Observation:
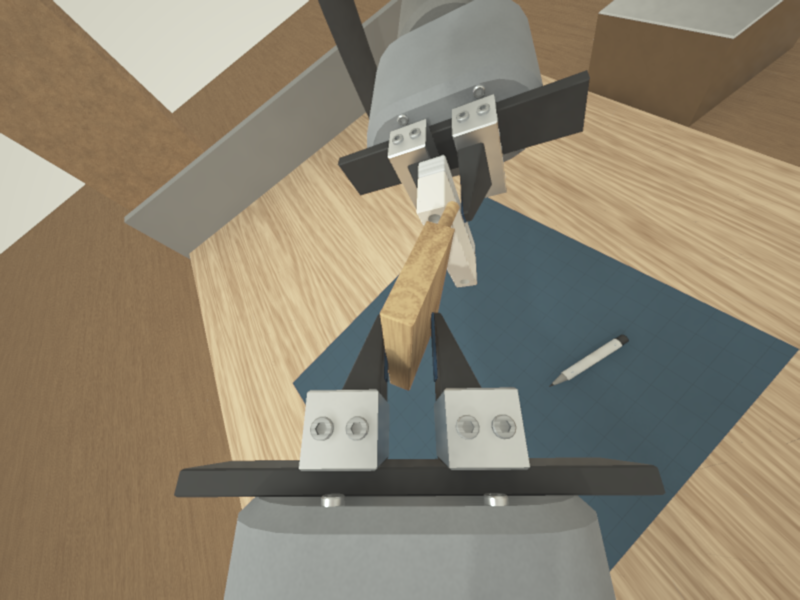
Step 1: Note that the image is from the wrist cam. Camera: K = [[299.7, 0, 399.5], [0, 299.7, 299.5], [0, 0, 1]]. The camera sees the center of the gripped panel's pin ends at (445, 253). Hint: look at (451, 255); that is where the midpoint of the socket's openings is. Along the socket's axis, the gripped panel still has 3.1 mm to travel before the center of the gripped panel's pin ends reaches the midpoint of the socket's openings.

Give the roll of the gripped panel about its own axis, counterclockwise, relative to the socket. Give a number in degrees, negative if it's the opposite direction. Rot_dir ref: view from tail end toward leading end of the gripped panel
-21
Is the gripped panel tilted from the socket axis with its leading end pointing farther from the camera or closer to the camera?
farther
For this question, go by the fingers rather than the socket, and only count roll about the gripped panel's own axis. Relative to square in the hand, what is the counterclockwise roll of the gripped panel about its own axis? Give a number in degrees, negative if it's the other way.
-2
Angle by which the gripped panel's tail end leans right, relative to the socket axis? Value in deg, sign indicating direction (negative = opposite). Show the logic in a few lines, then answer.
Leading end at (445, 253)
30 mm back along its center line: (416, 319)
If it were straight, that would be at (445, 329)
The difference has a component of 28.0 px left
At about 3.04 px/mm, that's 28.0 / 3.04 = 9.2 mm
Its tail end leans asin(9.2 / 30) = 18° that way, so its leading end points right
Answer: -18
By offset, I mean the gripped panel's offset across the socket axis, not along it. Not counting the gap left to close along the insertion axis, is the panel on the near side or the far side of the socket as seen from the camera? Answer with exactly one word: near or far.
near
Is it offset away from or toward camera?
Toward
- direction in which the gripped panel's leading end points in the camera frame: [0.38, -0.79, 0.47]
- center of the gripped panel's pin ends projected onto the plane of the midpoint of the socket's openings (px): (444, 246)
